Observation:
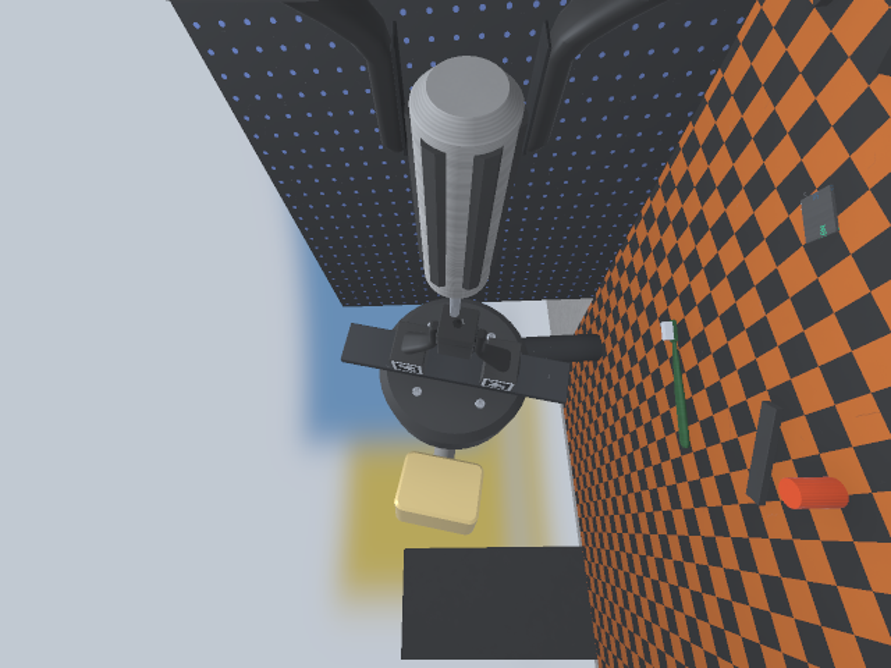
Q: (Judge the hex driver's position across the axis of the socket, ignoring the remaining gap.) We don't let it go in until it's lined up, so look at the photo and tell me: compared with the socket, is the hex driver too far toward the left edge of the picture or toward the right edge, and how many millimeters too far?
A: Toward the left edge, 1.8 mm
